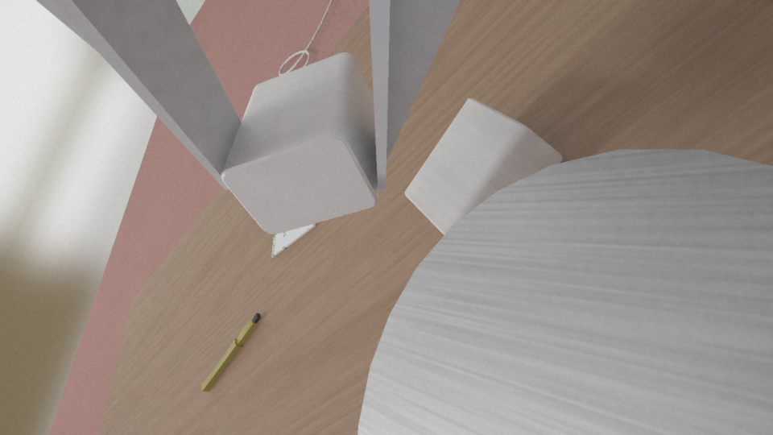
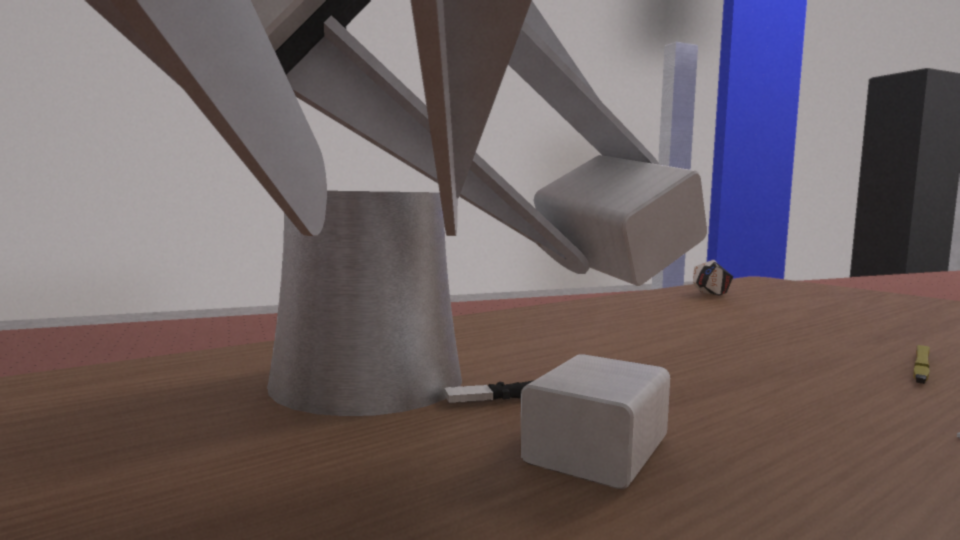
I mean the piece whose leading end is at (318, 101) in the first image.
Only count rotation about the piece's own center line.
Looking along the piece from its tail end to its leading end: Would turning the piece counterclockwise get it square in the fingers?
no

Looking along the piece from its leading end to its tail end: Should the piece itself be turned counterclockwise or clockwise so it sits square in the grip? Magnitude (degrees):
21° counterclockwise

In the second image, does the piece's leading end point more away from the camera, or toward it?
toward

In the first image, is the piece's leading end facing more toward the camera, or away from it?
away

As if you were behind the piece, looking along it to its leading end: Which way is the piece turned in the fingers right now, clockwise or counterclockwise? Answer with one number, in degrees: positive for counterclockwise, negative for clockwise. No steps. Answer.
21

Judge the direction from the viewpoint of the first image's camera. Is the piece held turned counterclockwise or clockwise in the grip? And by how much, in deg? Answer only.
21° counterclockwise
